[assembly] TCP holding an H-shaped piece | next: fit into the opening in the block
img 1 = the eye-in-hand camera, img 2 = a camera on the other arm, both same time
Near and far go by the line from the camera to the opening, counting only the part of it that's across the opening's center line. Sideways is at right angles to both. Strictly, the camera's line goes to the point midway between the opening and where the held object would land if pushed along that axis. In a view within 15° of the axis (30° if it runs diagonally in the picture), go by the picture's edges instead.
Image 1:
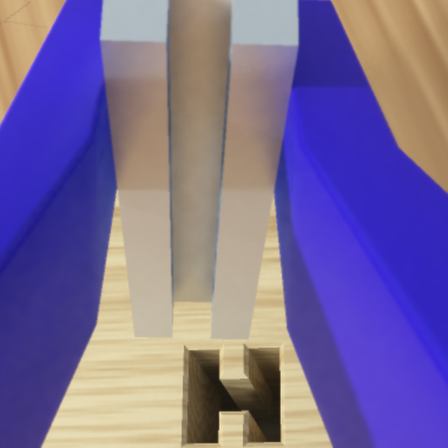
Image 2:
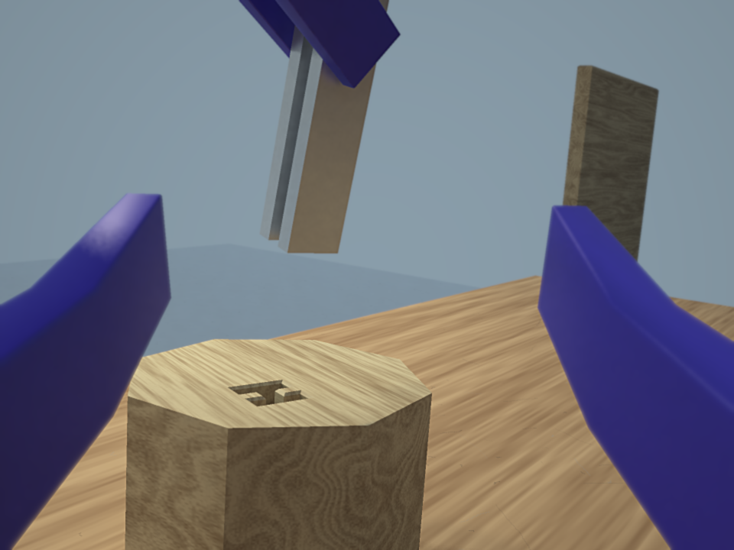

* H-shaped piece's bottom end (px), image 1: (193, 284)
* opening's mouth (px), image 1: (233, 393)
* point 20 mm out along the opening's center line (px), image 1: (210, 358)
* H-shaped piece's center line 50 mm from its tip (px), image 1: (198, 75)
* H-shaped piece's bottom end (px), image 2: (298, 243)
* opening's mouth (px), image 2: (270, 392)
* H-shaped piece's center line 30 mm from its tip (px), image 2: (322, 113)
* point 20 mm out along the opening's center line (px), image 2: (274, 308)
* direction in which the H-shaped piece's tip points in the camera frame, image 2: [-0.20, 0.94, 0.29]
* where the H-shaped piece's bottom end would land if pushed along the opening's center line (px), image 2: (290, 389)
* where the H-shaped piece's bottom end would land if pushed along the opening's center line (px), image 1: (235, 358)

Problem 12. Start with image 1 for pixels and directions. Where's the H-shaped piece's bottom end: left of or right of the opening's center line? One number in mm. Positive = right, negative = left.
3.0

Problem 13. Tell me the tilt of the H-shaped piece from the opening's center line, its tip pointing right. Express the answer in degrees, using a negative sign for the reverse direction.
-10

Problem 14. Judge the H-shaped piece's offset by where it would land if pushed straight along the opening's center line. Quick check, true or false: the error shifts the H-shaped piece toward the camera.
False

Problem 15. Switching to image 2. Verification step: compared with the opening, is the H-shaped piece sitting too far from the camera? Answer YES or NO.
YES

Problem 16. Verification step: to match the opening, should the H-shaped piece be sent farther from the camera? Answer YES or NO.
NO
